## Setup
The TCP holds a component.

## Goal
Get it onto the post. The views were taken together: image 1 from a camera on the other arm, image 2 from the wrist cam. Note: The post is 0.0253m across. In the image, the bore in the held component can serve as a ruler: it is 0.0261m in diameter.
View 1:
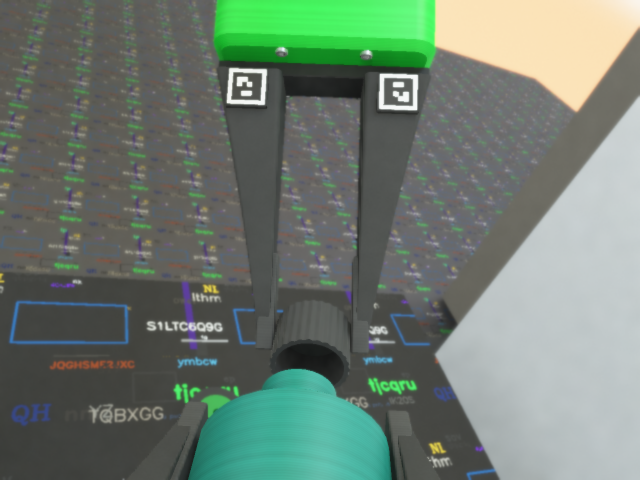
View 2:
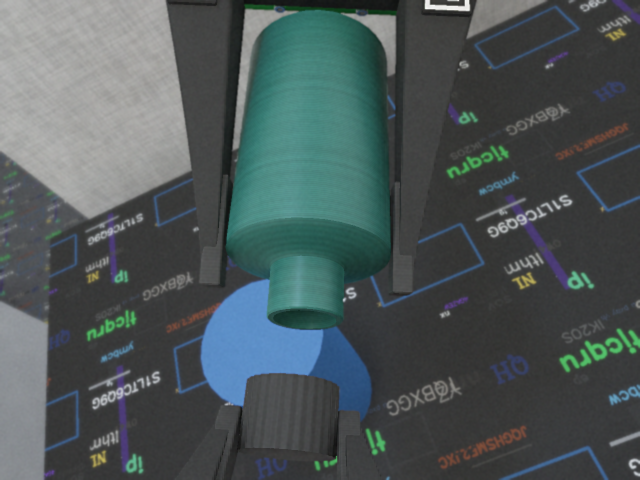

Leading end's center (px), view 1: (309, 367)
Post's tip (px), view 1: (298, 394)
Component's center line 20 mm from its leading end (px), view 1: (313, 330)
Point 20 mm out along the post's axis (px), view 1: (302, 352)
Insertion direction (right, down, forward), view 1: [-0.03, 0.53, -0.85]
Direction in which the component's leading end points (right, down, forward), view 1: [-0.07, 0.57, -0.82]
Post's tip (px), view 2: (304, 320)
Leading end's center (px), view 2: (293, 384)
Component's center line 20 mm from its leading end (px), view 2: (286, 450)
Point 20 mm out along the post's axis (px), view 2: (301, 382)
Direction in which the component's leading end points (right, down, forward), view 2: [0.07, -0.88, 0.47]
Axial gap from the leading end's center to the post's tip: 19.7 mm
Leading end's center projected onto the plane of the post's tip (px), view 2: (296, 325)
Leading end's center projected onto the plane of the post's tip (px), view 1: (306, 410)
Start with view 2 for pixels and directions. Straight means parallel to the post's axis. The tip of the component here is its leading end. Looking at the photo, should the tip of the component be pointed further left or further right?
It should be pointed further left.
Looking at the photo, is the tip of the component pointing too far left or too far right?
It's pointing too far right.
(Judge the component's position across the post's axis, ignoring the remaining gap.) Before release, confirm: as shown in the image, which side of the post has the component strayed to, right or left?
Left
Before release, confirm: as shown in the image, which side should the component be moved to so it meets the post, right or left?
Right
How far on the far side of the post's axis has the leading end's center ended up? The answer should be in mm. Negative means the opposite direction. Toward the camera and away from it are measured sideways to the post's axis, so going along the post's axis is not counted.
7.5
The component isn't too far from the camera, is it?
Yes, it is.
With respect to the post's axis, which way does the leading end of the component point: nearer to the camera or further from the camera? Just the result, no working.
Further
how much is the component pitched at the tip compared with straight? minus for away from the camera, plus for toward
-2.9°
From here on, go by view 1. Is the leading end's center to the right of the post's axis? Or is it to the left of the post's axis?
Right
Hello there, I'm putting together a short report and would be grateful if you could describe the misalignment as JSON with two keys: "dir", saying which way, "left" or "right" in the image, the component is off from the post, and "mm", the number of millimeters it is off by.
{"dir": "right", "mm": 3.1}
